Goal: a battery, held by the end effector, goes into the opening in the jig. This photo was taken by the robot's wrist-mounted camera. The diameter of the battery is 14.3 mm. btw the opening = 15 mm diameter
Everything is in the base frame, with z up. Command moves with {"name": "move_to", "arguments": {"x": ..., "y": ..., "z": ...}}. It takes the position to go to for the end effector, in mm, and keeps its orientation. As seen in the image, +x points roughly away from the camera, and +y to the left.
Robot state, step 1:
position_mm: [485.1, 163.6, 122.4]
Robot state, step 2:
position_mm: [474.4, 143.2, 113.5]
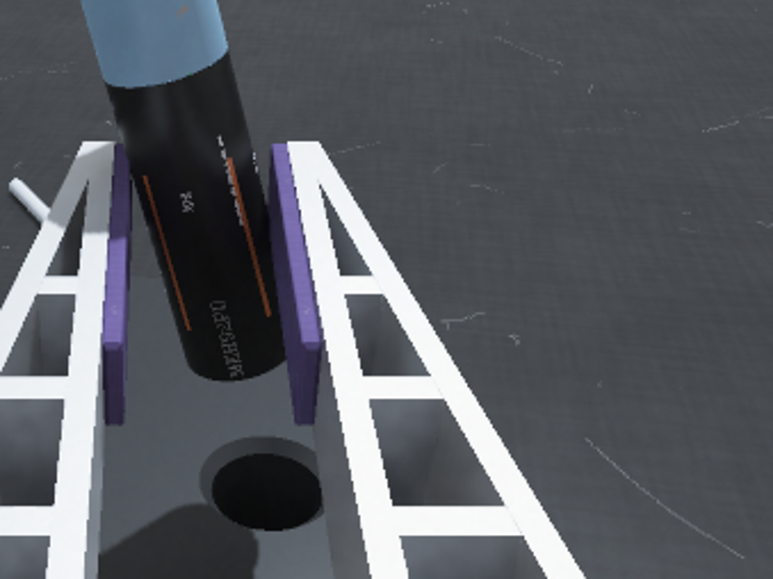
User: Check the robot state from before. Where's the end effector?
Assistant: [474.4, 143.2, 113.5]
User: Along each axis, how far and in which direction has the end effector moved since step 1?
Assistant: [-10.7, -20.4, -8.9]
